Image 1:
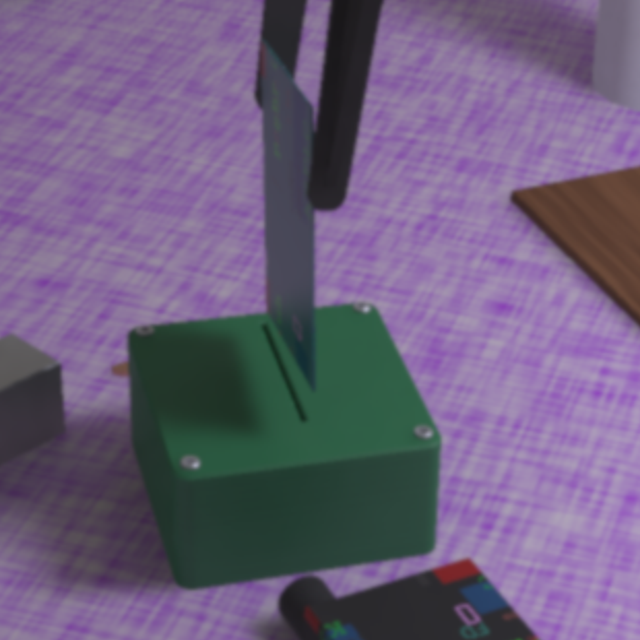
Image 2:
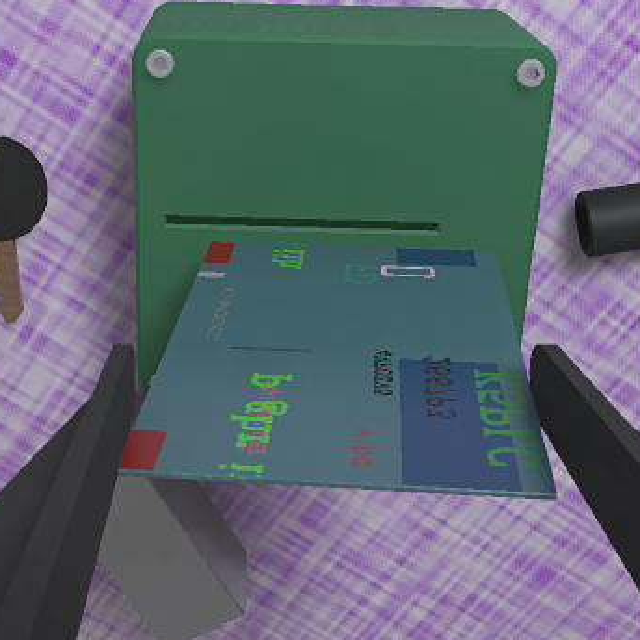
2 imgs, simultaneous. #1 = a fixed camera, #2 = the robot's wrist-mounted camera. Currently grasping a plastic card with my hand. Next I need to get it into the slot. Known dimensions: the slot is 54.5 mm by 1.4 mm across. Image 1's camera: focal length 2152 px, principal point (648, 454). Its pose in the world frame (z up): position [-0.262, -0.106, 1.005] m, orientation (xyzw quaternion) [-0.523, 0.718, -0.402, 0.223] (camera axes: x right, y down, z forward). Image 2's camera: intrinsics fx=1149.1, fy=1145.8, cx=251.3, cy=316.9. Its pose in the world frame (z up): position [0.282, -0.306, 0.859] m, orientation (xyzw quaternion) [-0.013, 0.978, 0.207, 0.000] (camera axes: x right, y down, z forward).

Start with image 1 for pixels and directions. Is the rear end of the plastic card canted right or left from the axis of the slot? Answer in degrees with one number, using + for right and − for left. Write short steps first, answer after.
Tip at (290, 350)
50 mm back along its center line: (287, 193)
If it were straight, that would be at (290, 201)
The difference has a component of 2.9 px left
At about 3.59 px/mm, that's 2.9 / 3.59 = 0.8 mm
Its rear end leans asin(0.8 / 50) = 1° that way, so its tip points right
Final answer: -1
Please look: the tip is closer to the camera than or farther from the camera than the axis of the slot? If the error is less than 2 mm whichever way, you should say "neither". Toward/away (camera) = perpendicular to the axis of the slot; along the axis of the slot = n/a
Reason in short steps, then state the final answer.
Image 1: tip at (290, 350), slot at (282, 369)
Image 2: tip at (351, 248), slot at (301, 225)
Let g be the gap along the axis, d the offset away from image 1's camera, and s the offset to the right in image 1
s ≈ 2.2 mm
In image 1 it looks 5.9 mm out along the axis: 0.83 g + 0.55 d = 5.9
In image 2 it looks 9.0 mm across the axis (right is positive): -0.93 d + 0.36 s = 9.0
Solving: g = 13.0 mm, d = -8.8 mm
Final answer: Closer
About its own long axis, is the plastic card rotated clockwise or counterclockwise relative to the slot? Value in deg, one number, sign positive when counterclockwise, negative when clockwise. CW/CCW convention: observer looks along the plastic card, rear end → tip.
+1
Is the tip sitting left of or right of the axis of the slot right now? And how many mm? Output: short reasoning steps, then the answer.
Tip at (290, 350), slot at (282, 369)
Gap along the axis ≈ 12.9 mm
Pushed straight in, it lands at (289, 386)
Its miss has a component of 7.4 px right
Scale that way ≈ 3.38 px/mm
Offset = 7.4 / 3.38 = 2.2 mm
Final answer: Right, 2.2 mm
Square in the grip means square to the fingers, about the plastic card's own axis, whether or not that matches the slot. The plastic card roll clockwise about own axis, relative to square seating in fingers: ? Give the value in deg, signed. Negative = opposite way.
0
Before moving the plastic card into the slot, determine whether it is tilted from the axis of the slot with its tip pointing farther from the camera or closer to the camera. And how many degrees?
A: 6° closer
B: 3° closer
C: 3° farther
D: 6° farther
A
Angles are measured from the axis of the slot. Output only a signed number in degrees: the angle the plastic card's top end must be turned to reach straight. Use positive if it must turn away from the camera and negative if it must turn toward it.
-6
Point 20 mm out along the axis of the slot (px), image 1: (282, 313)
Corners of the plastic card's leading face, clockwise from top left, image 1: (267, 312), (269, 312), (314, 389), (311, 390)
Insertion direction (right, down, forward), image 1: [-0.10, 0.81, 0.58]
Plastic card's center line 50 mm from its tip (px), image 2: (342, 359)
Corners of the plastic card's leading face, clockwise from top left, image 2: (218, 241), (488, 251), (487, 255), (218, 245)
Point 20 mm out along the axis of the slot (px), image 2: (305, 260)
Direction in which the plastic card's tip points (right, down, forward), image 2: [0.11, -0.39, 0.91]
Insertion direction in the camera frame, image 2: [0.01, -0.40, 0.91]
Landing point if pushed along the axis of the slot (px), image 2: (347, 225)
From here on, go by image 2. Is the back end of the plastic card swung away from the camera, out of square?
No
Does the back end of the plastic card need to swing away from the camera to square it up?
Yes
